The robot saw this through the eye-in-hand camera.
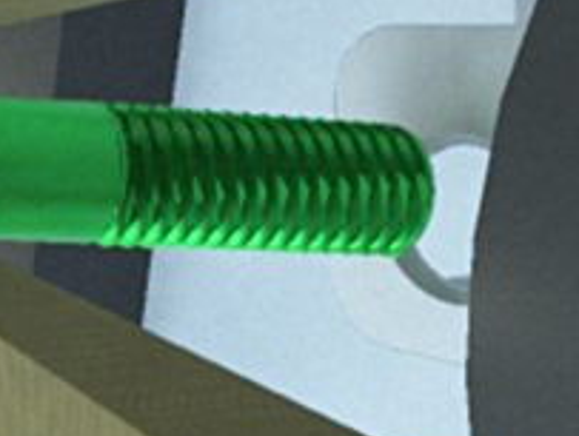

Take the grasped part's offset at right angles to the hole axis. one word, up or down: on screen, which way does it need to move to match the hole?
down
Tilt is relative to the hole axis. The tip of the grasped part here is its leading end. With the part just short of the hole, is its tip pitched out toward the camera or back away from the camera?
Out toward the camera
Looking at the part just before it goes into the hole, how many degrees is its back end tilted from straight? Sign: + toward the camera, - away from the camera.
-14.5°
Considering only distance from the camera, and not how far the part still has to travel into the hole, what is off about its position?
It is too far from the camera
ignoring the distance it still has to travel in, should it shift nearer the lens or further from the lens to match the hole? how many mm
nearer the lens, 4 mm
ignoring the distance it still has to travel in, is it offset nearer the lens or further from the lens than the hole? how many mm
further from the lens, 4 mm
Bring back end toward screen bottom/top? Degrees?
Toward screen bottom, 7.8°
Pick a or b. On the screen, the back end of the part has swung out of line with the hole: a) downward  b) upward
b
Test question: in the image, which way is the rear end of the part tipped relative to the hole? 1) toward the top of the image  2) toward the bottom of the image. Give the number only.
1
